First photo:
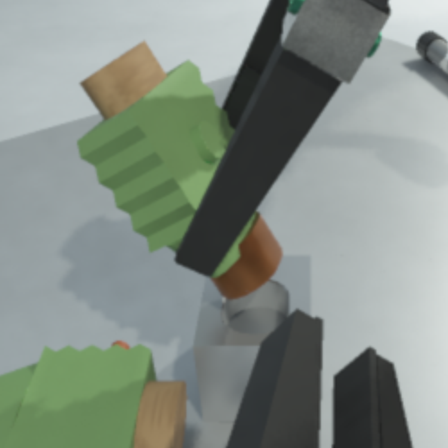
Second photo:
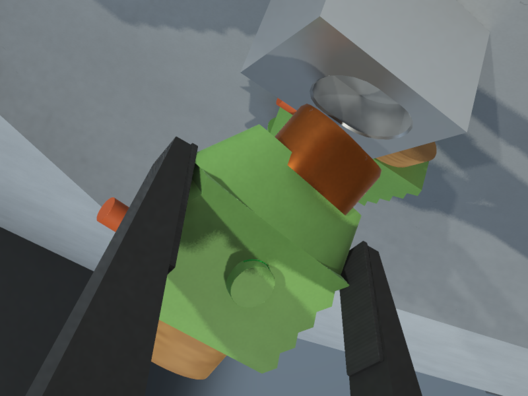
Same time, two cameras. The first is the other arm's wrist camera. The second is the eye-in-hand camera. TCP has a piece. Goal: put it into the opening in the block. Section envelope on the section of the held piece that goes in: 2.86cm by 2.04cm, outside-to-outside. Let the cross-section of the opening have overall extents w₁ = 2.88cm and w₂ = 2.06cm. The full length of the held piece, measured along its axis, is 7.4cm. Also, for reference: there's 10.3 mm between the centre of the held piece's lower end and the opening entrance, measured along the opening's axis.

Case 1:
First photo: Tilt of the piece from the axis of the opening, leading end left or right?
right
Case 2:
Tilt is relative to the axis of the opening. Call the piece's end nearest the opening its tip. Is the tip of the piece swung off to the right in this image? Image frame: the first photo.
Yes.
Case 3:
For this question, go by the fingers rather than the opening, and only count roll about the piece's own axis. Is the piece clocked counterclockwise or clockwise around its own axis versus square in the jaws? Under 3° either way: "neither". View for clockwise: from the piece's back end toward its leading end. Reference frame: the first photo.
clockwise
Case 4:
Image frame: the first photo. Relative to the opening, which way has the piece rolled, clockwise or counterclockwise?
clockwise
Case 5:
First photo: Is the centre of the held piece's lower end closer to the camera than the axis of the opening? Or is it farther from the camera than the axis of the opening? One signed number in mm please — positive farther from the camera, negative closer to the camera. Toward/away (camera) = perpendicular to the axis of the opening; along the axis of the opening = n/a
2.3
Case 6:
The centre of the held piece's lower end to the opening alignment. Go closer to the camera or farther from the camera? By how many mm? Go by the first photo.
2.3 mm closer
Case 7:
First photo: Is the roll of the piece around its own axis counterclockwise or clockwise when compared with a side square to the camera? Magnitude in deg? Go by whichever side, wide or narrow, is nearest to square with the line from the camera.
27° clockwise
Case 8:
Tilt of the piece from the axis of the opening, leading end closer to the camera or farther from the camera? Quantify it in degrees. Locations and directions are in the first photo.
13° closer
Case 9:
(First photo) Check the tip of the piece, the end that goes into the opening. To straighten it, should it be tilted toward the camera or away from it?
Away from it
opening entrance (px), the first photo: (255, 304)
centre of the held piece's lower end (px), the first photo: (254, 274)
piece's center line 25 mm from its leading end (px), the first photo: (210, 208)
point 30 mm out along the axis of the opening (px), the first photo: (250, 224)
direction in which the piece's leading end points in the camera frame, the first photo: [0.49, 0.76, 0.43]
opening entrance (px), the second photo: (360, 109)
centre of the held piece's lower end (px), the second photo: (343, 138)
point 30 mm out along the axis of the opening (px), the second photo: (329, 210)
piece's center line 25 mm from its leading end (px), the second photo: (280, 211)
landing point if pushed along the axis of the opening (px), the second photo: (354, 105)
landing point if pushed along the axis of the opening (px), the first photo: (256, 300)
